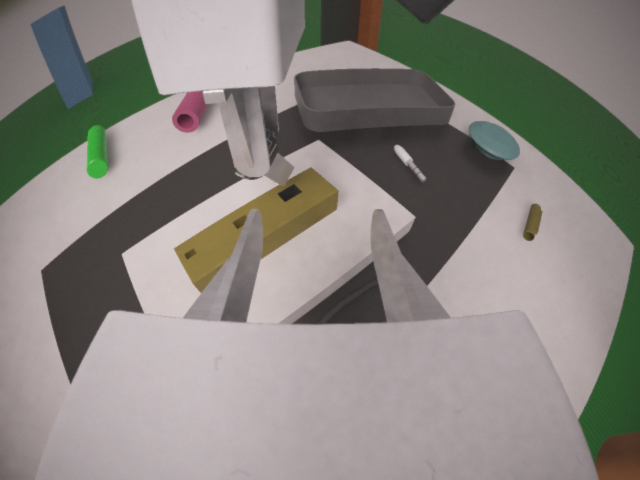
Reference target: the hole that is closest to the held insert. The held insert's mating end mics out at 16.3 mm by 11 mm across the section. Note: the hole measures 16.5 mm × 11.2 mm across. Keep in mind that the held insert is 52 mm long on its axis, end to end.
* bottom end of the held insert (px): [284, 174]
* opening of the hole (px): [289, 192]
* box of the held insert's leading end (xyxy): [274, 163, 294, 186]
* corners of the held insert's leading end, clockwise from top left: [284, 163], [294, 167], [284, 186], [274, 181]
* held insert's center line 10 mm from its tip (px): [277, 169]
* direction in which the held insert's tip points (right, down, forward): [0.38, 0.19, 0.91]
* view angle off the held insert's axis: 37°
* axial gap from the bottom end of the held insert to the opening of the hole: 16 mm
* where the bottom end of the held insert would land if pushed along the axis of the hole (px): [285, 189]
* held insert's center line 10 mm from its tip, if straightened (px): [283, 164]
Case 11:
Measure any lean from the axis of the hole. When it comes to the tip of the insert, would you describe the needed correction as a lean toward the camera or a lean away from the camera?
Toward
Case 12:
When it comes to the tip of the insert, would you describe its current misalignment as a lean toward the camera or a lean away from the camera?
Away
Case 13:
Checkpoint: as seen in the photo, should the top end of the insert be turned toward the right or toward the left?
right
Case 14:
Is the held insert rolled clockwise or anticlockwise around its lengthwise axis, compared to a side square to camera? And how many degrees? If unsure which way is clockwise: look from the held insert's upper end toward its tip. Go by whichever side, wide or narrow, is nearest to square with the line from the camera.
anticlockwise, 10°
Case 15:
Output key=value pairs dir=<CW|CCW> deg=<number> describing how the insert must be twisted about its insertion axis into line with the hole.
dir=CW deg=15
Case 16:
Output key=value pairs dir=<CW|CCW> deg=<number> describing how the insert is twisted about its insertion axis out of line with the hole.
dir=CCW deg=15
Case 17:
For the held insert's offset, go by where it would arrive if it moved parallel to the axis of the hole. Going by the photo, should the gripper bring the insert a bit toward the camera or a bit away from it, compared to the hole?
A bit toward the camera, 4 mm.
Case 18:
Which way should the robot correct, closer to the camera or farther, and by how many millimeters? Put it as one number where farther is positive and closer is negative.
-4 mm
